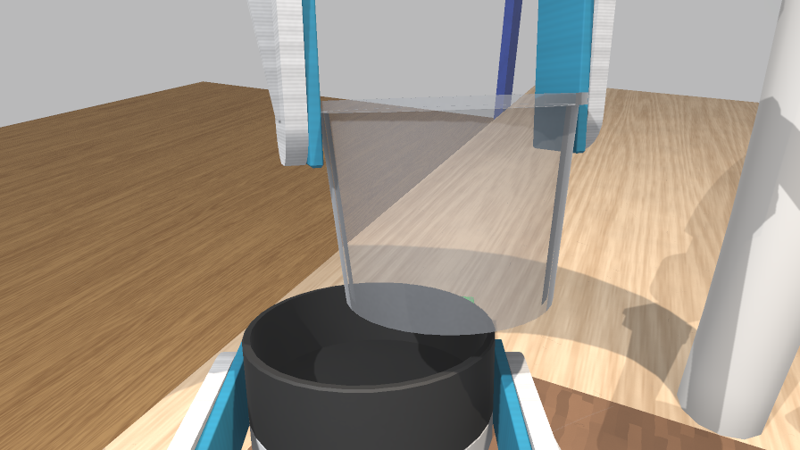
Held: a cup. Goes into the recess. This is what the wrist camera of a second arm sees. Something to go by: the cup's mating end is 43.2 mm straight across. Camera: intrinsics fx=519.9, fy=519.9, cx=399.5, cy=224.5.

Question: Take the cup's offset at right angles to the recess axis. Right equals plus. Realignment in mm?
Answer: -16.8 mm
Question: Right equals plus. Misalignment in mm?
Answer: 16.8 mm
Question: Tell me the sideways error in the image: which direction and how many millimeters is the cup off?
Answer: Right, 16.8 mm
